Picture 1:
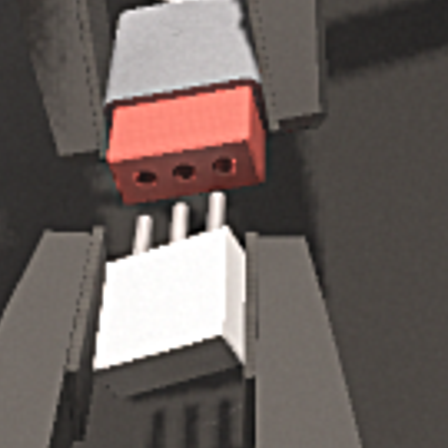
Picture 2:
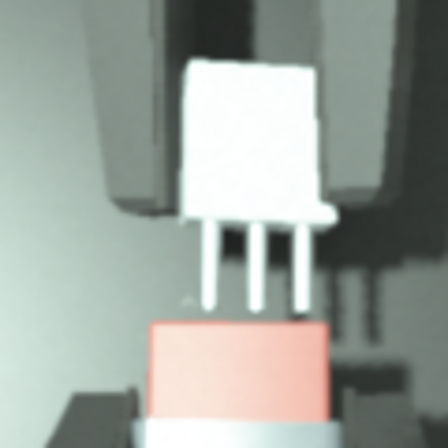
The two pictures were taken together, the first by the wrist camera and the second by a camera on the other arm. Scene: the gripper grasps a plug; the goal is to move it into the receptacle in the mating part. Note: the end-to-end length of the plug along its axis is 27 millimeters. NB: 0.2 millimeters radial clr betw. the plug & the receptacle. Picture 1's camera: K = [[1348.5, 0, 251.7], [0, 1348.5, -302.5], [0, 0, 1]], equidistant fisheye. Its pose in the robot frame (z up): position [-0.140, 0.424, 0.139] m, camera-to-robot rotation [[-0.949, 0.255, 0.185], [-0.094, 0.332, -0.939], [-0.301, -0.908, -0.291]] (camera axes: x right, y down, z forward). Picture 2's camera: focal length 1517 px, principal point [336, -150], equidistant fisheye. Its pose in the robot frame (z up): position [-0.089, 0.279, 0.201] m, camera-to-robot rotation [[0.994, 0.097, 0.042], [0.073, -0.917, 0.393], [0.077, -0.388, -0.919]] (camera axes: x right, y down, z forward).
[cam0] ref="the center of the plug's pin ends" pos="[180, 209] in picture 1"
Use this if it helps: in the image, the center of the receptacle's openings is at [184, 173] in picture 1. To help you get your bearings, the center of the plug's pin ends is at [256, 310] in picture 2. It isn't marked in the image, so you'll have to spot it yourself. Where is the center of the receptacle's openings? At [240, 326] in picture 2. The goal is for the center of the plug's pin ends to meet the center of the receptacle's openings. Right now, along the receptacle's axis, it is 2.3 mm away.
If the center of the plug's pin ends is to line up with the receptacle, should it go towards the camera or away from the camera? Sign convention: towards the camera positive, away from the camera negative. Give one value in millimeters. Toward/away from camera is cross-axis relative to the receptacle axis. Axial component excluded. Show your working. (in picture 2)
Picture 2: tip at [256, 310], receptacle at [240, 326]
Picture 1: tip at [180, 209], receptacle at [184, 173]
Let g be the gap along the axis, d the offset away from picture 2's camera, and s the offset to the right in picture 2
s ≈ 1.7 mm
In picture 2 it looks 1.8 mm out along the axis: 0.99 g - 0.12 d = 1.8
In picture 1 it looks 4.7 mm out along the axis: 0.65 g + 0.71 d + 0.28 s = 4.7
Solving: g = 2.3 mm, d = 3.9 mm
Final answer: 3.9

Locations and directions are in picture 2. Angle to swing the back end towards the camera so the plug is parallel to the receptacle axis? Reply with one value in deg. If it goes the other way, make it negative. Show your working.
Tip at [256, 310]
20 mm back along its center line: [258, 132]
If it were straight, that would be at [258, 132]
The difference has a component of 0.0 px towards the camera
At about 2.23 px/mm, that's 0.0 / 2.23 = 0.0 mm
Its back end leans asin(0.0 / 20) = 0° that way
Final answer: 0

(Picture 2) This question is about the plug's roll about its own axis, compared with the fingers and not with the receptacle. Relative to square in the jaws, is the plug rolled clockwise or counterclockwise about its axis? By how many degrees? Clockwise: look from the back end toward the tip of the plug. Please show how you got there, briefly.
Across its tip, its midline runs from [201, 308] to [311, 312]
Square in the fingers, that would run from [203, 311] to [310, 308]
So it's rolled about 26° counterclockwise
Final answer: 26° counterclockwise

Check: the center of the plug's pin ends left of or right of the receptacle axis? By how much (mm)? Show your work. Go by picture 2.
Tip at [256, 310], receptacle at [240, 326]
Gap along the axis ≈ 2.3 mm
Pushed straight in, it lands at [256, 331]
Its miss has a component of 15.9 px right
Scale that way ≈ 9.46 px/mm
Offset = 15.9 / 9.46 = 1.7 mm
Final answer: 1.7 mm right

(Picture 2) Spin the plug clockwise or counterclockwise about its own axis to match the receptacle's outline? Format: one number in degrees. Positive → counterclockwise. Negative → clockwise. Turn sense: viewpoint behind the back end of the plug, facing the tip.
-12
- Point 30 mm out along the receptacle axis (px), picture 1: [171, 348]
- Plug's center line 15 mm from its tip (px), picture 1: [174, 293]
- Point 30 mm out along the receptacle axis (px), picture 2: [243, 55]
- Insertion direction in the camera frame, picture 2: [0.01, 0.91, -0.42]
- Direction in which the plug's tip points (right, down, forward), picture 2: [0.01, 0.91, -0.42]
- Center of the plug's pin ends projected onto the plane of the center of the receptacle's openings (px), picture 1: [181, 198]
